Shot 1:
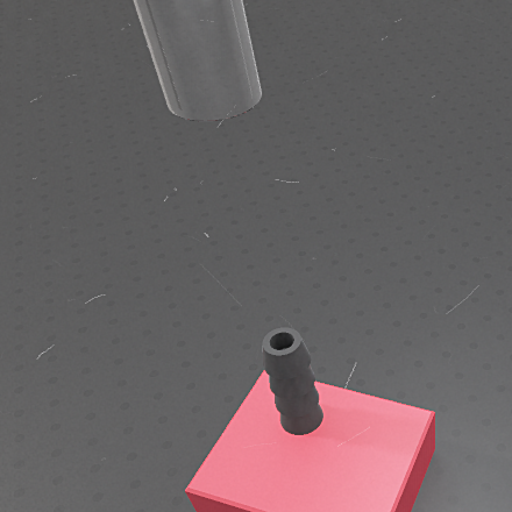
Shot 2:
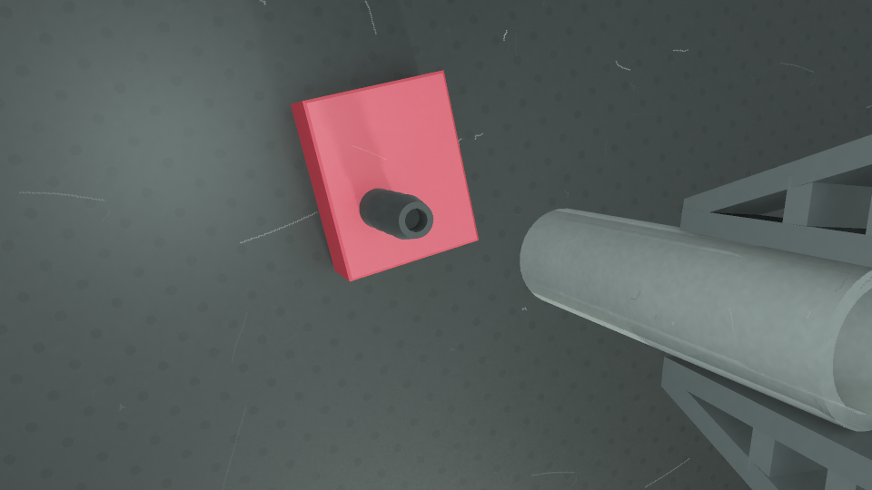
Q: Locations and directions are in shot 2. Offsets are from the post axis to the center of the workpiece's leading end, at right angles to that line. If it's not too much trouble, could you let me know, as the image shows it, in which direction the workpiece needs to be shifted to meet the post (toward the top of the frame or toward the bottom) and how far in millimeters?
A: Toward the bottom of the frame, 1.3 mm
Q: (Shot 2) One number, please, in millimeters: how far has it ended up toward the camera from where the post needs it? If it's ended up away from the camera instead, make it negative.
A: -0.9 mm
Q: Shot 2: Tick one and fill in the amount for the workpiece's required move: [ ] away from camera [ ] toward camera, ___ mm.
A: Toward camera, 0.9 mm
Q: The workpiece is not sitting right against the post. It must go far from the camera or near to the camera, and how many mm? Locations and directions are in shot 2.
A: Near to the camera, by 0.9 mm.
